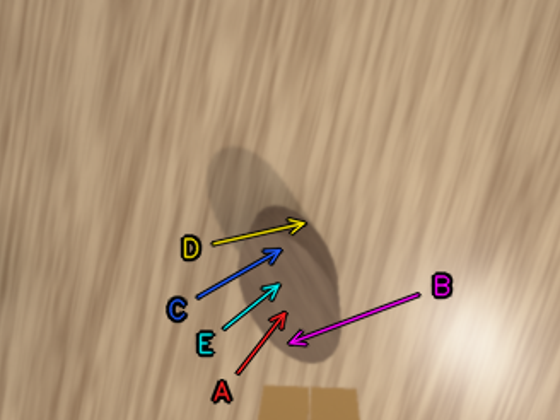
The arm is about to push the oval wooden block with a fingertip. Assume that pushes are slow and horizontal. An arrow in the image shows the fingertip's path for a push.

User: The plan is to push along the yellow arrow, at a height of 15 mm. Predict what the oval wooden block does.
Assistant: It slides, and turns clockwise by about 45° (seen from above).
